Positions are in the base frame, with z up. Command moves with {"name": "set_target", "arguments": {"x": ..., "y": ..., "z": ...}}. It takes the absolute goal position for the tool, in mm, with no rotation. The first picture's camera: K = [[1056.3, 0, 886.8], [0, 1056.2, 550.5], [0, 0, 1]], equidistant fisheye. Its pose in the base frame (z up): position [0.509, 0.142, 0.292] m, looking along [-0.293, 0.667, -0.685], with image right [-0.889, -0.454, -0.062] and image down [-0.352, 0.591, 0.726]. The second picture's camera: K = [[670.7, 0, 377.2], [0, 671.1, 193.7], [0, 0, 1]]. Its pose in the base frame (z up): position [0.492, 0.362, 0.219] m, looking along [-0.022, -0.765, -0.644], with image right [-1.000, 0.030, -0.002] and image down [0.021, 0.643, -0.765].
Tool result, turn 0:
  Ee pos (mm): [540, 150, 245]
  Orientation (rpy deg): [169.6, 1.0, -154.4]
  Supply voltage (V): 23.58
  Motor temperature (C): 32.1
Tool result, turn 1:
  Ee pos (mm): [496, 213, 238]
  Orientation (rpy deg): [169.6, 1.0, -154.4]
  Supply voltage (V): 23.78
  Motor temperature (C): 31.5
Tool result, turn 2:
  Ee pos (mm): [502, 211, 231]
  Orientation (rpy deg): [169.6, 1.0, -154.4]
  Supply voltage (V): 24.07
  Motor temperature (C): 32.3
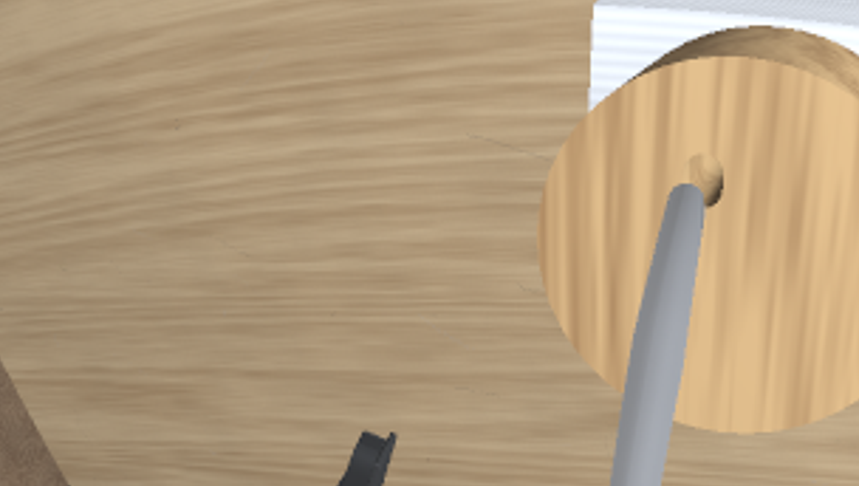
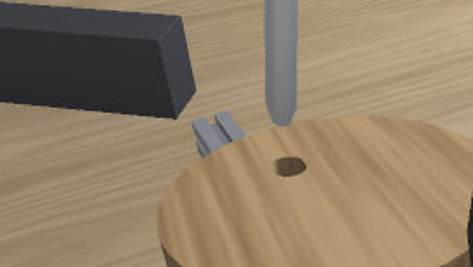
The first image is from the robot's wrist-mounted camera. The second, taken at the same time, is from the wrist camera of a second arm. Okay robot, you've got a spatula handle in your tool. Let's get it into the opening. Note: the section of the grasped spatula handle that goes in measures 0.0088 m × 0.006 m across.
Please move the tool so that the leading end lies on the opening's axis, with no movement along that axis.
{"name": "set_target", "arguments": {"x": 502, "y": 211, "z": 231}}
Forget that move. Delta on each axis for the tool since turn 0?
[-38, 61, -14]
